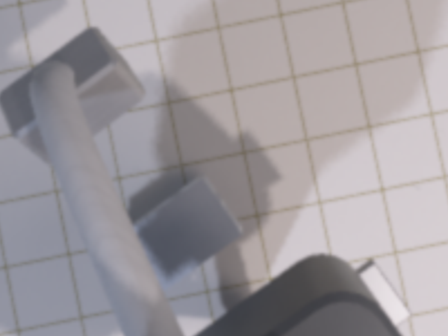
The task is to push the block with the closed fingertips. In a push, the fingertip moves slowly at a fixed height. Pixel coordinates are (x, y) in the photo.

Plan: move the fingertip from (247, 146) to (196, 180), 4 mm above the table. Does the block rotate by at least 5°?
Yes
